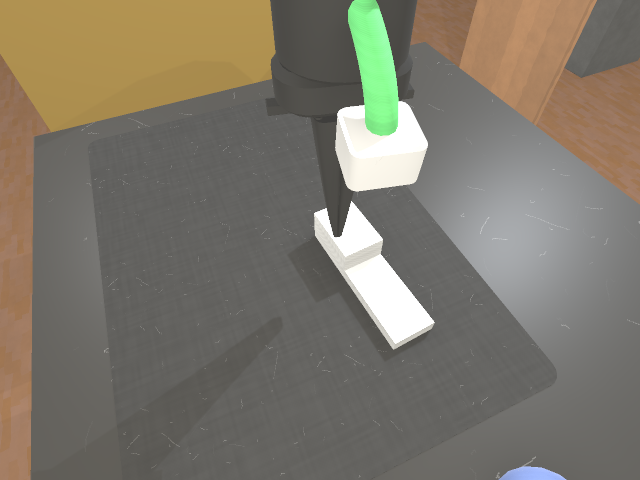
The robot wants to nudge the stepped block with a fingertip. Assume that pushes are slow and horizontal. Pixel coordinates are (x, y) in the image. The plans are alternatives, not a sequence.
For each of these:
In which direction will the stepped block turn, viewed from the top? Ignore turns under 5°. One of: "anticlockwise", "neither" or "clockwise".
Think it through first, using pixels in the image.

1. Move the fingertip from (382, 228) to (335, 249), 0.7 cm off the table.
Center of mass: (359, 256)
Looking along the push, its line passes 2.4 cm right of the center of mass.
Pushing on the right turns it counterclockwise.
Answer: anticlockwise

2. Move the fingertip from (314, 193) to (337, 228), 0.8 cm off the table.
Center of mass: (359, 256)
The line of the push goes through the center of mass.
That leaves almost no lever to turn it.
Answer: neither

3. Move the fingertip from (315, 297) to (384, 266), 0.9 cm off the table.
Center of mass: (359, 256)
Looking along the push, its line passes 1.8 cm right of the center of mass.
Pushing on the right turns it counterclockwise.
Answer: anticlockwise
